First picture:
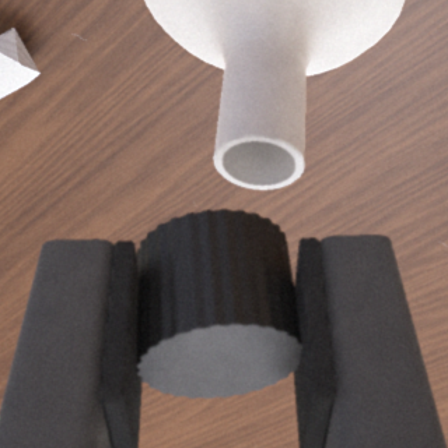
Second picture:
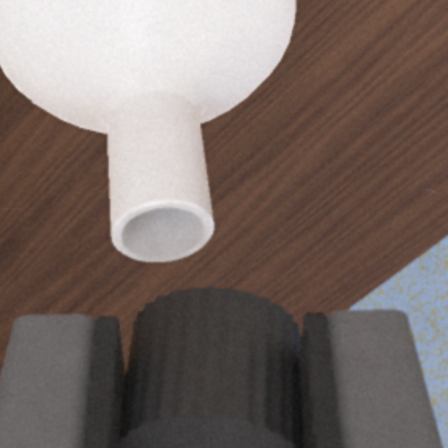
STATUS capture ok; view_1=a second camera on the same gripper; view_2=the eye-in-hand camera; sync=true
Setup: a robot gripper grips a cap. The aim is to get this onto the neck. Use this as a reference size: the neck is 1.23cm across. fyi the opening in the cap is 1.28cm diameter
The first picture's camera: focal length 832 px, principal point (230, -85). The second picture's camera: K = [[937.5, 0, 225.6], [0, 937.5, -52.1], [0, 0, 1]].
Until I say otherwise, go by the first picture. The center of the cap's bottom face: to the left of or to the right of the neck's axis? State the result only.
Left

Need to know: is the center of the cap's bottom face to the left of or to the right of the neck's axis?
Left
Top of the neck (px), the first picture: (258, 164)
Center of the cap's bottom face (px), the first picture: (212, 250)
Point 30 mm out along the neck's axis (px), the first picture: (242, 403)
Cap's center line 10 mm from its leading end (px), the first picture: (219, 333)
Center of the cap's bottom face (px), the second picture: (216, 334)
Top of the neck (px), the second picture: (163, 233)
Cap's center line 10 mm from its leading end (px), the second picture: (211, 426)
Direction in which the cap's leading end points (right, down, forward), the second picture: [0.05, -0.61, 0.79]
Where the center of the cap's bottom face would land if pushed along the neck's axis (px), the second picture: (204, 231)
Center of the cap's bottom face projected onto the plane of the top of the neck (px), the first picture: (222, 159)
